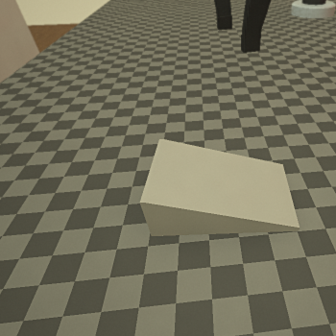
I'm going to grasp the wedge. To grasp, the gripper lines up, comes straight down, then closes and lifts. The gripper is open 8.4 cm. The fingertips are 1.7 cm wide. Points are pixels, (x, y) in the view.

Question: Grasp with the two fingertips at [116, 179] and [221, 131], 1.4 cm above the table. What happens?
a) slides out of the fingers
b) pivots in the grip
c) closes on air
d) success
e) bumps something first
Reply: a
